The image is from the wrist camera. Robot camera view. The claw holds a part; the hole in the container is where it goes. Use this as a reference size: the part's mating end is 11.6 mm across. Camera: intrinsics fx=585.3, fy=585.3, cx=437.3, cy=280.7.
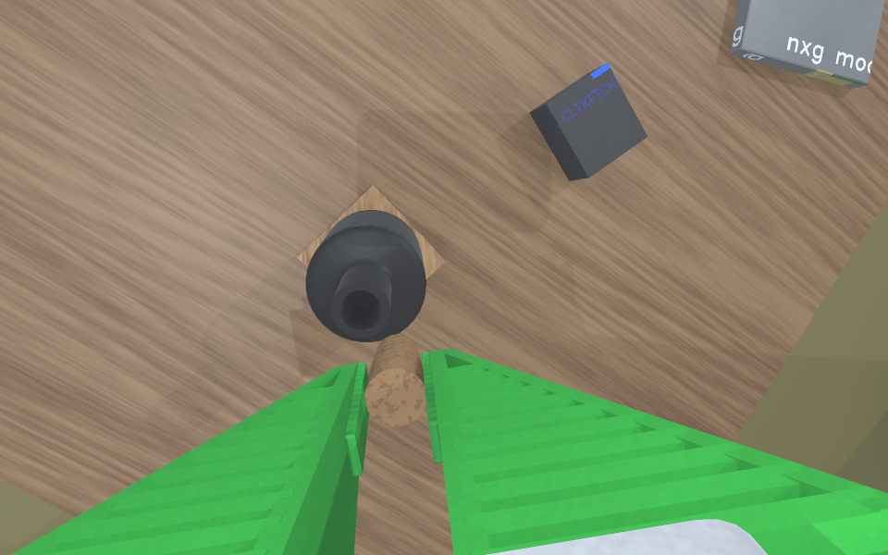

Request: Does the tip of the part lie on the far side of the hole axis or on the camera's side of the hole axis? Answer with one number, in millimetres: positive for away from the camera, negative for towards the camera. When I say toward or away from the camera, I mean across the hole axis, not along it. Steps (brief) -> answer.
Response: Leading end at x=397, y=354, hole at x=360, y=310
Gap along the axis ≈ 40.1 mm
Pushed straight in, it lands at x=397, y=306
Its miss has a component of 7.9 px towards the camera
Scale that way ≈ 3.18 px/mm
Offset = 7.9 / 3.18 = 2.5 mm
=> -2.5
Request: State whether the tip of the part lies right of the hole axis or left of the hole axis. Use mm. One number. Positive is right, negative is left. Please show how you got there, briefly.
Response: Leading end at x=397, y=354, hole at x=360, y=310
Gap along the axis ≈ 40.1 mm
Pushed straight in, it lands at x=397, y=306
Its miss has a component of 36.4 px right
Scale that way ≈ 3.33 px/mm
Offset = 36.4 / 3.33 = 10.9 mm
=> 10.9
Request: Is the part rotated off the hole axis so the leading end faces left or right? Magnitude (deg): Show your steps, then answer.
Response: Leading end at x=397, y=354
20 mm back along its center line: x=396, y=390
If it were straight, that would be at x=396, y=390
The difference has a component of 0.6 px left
At about 4.93 px/mm, that's 0.6 / 4.93 = 0.1 mm
Its tail end leans asin(0.1 / 20) = 0° that way
=> 0°
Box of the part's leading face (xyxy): [376, 334, 418, 374]
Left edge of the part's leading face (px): x=376, y=352
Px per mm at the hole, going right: 3.3
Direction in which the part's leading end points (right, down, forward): [-0.06, -0.24, 0.97]
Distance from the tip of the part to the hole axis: 11.2 mm
